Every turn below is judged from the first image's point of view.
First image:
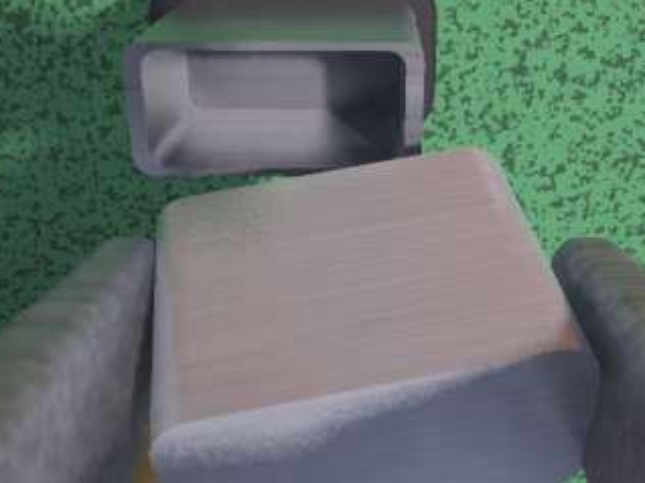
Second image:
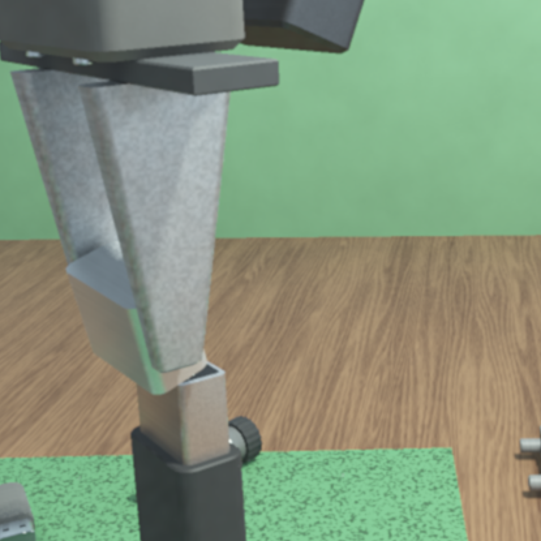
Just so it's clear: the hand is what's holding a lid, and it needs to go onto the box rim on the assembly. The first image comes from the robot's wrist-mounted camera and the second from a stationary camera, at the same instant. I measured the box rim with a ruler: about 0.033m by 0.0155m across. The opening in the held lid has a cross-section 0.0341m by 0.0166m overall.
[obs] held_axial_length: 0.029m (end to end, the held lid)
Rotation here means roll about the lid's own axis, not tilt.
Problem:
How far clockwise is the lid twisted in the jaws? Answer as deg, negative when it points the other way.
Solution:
-6
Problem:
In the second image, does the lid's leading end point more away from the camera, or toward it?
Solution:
Away
